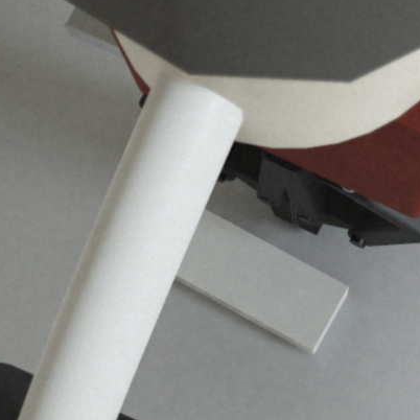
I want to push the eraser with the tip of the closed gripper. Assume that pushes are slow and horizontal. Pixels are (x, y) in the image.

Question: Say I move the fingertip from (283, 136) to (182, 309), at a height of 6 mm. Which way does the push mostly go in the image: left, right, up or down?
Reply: down

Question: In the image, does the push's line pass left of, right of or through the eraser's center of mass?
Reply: Left of it

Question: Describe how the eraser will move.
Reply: It slides, and turns counterclockwise by about 60° (seen from above).
